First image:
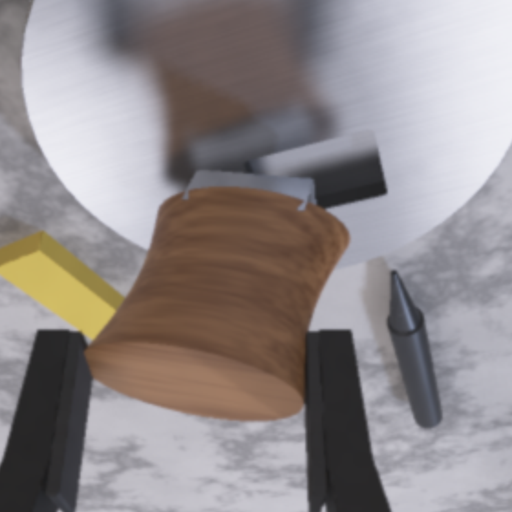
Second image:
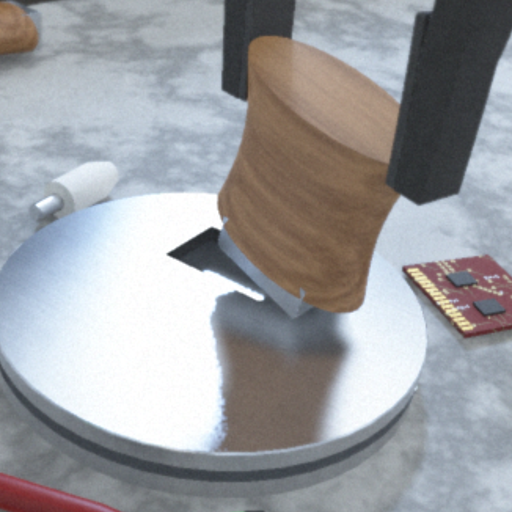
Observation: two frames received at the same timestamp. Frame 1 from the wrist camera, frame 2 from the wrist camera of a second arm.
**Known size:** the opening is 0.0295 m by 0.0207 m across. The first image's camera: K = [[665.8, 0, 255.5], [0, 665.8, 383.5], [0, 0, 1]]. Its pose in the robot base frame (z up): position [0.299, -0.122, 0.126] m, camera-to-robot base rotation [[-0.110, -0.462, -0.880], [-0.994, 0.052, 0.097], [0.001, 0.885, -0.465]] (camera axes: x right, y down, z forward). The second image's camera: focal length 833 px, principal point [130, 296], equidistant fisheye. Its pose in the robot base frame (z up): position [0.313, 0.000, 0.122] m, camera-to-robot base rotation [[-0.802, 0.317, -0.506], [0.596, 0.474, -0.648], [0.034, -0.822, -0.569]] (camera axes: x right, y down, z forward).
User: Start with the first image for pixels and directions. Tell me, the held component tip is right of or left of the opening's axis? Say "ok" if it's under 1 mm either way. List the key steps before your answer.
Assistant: Leading end at [259, 205], opening at [317, 178]
Gap along the axis ≈ 4.7 mm
Pushed straight in, it lands at [259, 190]
Its miss has a component of 58.3 px left
Scale that way ≈ 4.29 px/mm
Offset = 58.3 / 4.29 = 13.6 mm
=> Left

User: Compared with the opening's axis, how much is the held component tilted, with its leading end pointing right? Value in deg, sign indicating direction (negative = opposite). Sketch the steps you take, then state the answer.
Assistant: Leading end at [259, 205]
50 mm back along its center line: [190, 376]
If it were straight, that would be at [260, 398]
The difference has a component of 67.3 px left
At about 5.1 px/mm, that's 67.3 / 5.1 = 13.2 mm
Its tail end leans asin(13.2 / 50) = 15° that way, so its leading end points right
=> +15

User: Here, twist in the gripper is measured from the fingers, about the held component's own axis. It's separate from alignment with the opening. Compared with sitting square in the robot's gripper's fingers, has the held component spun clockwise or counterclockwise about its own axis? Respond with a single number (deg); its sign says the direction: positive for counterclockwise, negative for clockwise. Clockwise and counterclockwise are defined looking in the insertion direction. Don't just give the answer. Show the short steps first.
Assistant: Across its leading end, its midline runs from [207, 200] to [314, 210]
Square in the fingers, that would run from [206, 195] to [314, 216]
So it's rolled about 7° counterclockwise
=> +7

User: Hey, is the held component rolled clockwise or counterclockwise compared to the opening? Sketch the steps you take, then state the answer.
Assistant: Across its leading end, its midline runs from [207, 200] to [314, 210]
Matched to the opening, that would run from [210, 209] to [312, 202]
So it's rolled about 11° clockwise
=> Clockwise

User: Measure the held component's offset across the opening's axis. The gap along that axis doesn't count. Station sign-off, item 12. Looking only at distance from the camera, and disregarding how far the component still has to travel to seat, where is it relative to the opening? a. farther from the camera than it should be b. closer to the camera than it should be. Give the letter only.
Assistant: a

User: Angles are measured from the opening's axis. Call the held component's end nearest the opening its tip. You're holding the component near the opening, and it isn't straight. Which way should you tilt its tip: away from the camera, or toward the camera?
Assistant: toward
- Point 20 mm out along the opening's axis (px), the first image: [321, 247]
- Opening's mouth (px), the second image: [234, 260]
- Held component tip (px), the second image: [282, 266]
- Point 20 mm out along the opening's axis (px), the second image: [242, 189]
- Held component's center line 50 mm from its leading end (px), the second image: [334, 103]
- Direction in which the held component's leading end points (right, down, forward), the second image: [-0.08, 0.62, 0.78]
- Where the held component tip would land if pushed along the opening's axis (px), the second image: [279, 283]

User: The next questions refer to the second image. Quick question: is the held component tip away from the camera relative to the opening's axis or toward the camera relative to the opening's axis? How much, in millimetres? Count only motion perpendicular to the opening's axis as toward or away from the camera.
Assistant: Toward, 7.4 mm
